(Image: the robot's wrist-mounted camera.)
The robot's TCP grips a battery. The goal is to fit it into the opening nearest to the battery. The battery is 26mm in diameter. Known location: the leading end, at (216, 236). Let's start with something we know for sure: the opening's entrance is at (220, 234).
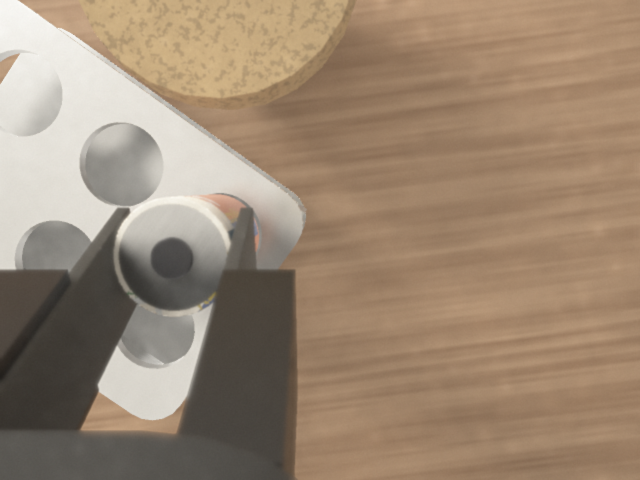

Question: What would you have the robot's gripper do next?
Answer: It's lined up and straight, so slide it straight in.

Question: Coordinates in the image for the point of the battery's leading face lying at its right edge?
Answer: (259, 236)

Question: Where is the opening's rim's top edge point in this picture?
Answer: (219, 193)

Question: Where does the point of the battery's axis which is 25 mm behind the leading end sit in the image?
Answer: (198, 245)

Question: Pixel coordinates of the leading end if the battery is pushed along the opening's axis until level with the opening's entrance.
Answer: (220, 234)
